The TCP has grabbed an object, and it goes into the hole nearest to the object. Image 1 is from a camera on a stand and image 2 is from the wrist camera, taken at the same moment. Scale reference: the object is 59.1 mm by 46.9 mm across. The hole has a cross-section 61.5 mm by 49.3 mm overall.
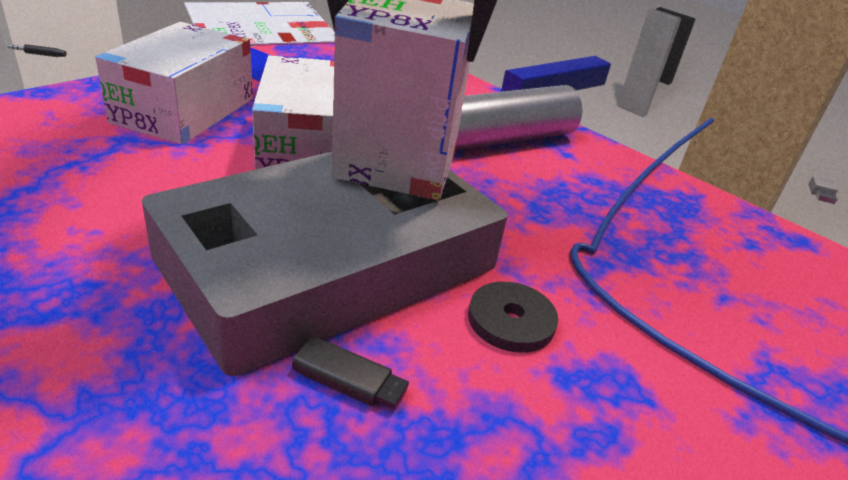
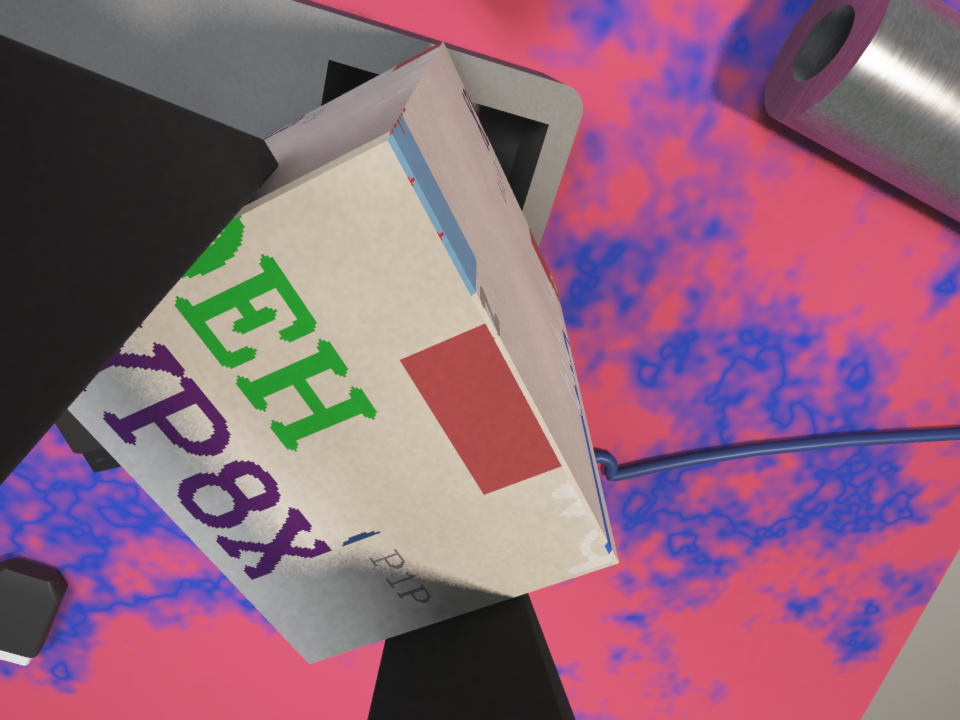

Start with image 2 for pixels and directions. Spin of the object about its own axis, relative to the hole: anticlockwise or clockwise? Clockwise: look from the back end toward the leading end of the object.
anticlockwise

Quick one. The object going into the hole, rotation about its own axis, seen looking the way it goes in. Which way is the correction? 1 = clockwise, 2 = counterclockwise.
1

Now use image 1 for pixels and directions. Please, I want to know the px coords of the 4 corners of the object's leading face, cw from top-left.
(357, 134), (453, 154), (438, 200), (332, 177)

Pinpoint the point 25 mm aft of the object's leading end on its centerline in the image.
(399, 126)

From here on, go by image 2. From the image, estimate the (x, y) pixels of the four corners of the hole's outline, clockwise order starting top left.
(328, 59), (549, 124), (475, 361), (285, 319)

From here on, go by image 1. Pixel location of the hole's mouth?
(398, 175)

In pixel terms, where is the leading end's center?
(395, 165)

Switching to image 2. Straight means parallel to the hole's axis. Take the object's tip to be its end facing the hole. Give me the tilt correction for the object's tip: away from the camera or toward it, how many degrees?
Away from the camera, 3°

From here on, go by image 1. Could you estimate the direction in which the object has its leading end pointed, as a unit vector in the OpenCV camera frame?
[-0.11, 0.75, 0.66]

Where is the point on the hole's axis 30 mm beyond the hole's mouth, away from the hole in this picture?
(404, 127)

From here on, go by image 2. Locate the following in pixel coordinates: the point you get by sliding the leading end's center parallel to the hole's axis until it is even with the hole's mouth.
(411, 213)

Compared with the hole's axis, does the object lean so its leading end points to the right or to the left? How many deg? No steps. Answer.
4° right

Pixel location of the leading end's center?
(411, 218)

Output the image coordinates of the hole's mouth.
(410, 227)

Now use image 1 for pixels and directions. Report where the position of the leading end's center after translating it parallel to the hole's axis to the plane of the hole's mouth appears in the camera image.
(394, 173)

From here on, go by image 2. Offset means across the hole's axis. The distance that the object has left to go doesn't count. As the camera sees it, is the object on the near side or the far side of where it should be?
the near side

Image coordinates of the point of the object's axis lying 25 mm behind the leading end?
(399, 259)

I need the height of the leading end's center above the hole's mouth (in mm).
5

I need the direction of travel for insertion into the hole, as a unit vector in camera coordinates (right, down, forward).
[-0.07, -0.46, 0.89]

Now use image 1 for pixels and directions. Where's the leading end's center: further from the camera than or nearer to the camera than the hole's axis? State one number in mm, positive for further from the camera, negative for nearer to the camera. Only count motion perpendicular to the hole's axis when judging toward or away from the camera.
2

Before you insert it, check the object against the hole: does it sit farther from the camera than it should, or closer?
Farther
